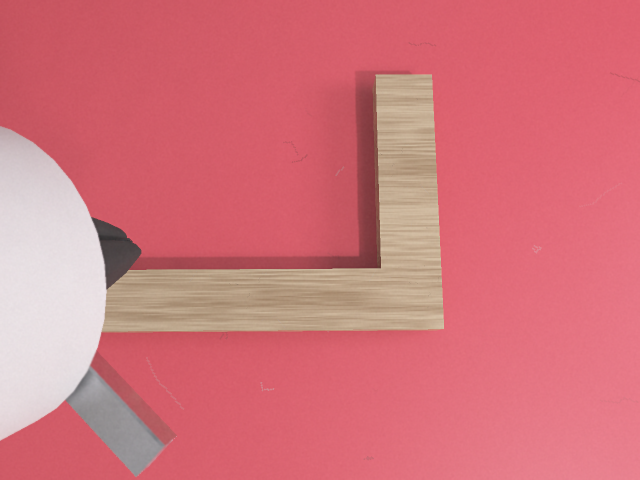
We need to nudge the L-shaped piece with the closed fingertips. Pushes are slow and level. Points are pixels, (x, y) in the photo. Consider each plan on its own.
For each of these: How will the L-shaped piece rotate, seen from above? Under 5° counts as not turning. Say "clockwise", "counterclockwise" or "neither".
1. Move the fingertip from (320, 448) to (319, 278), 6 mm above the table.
neither
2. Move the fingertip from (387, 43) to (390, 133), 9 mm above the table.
clockwise
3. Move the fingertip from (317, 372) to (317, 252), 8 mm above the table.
neither
